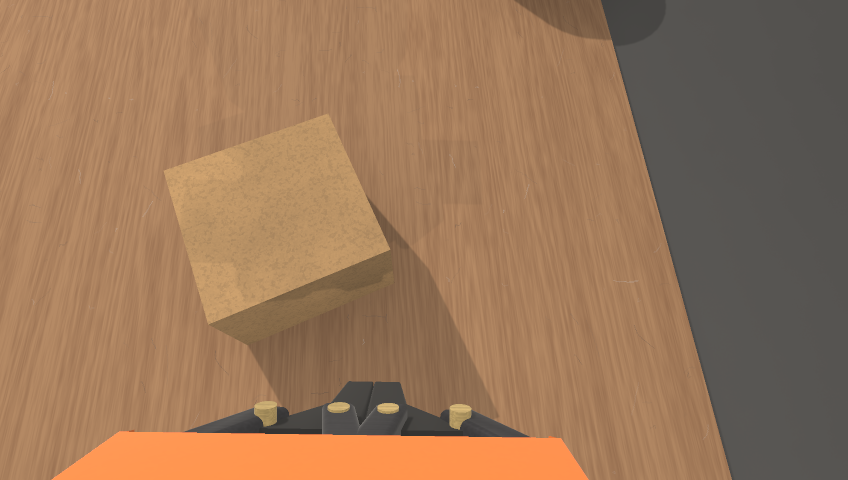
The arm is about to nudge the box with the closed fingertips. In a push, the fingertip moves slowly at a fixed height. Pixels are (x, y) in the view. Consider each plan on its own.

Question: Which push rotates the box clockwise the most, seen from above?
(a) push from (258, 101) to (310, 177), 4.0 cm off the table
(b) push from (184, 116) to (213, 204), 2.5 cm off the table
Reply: (a)
